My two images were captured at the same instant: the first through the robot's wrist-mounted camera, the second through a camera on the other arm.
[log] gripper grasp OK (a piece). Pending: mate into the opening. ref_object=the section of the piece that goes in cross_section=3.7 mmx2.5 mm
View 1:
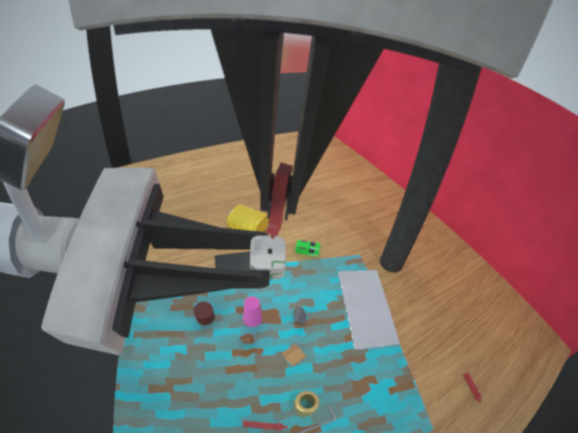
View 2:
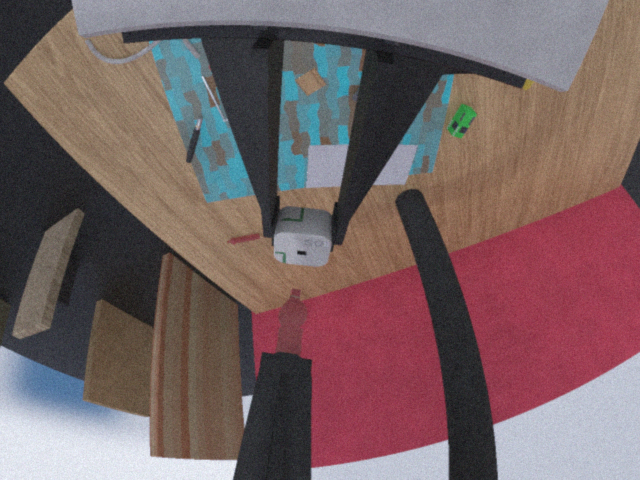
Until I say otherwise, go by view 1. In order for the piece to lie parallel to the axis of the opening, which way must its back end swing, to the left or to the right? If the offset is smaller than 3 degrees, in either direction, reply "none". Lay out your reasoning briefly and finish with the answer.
Tip at x=273, y=236
50 mm back along its center line: x=282, y=179
If it were straight, that would be at x=278, y=177
The difference has a component of 4.3 px to the right
At about 2.08 px/mm, that's 4.3 / 2.08 = 2.1 mm
Its back end leans asin(2.1 / 50) = 2° that way, so its tip points to the left
Final answer: none
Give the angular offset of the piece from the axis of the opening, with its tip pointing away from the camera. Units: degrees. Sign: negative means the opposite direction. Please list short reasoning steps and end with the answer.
If it were straight, the piece would be seen about 34° from end-on
It's seen about 33° from end-on
Its back end leans 34 - 33 = 1° nearer to the camera, so its tip points further from the camera
Final answer: +1
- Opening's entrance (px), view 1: x=270, y=251
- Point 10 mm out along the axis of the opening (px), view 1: x=270, y=243
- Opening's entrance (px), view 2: x=301, y=252
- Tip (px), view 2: x=295, y=290
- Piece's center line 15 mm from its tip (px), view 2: x=291, y=322
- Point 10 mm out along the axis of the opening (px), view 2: x=299, y=271
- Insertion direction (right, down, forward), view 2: [0.05, -0.79, 0.62]
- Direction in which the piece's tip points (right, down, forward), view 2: [0.08, -0.81, 0.59]
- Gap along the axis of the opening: 18.9 mm
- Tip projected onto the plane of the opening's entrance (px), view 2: x=299, y=254
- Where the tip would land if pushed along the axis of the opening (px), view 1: x=271, y=252
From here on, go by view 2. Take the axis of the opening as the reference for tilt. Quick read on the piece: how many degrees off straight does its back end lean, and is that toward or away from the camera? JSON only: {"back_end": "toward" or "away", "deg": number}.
{"back_end": "away", "deg": 2}
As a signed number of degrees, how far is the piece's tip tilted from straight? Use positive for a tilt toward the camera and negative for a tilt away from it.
+2°
